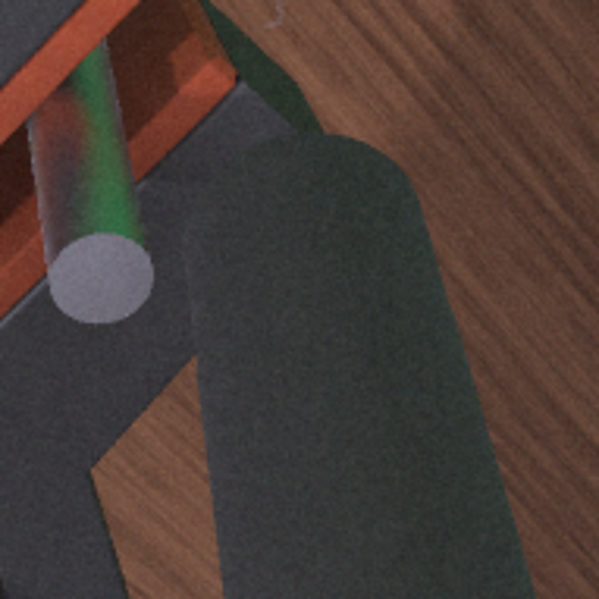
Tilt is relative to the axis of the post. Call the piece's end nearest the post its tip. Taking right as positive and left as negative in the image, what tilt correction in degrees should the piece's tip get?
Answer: -3°
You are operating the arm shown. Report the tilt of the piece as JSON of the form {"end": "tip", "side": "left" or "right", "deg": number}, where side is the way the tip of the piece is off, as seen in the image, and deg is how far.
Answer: {"end": "tip", "side": "right", "deg": 3}
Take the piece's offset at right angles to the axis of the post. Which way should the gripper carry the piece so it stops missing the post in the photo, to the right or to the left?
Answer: It should carry it to the left.
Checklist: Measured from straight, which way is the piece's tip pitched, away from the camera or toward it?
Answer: The tip is pitched 2° away from the camera.
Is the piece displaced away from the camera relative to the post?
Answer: No
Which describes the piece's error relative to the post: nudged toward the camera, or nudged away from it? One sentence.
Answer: It's nudged toward the camera.
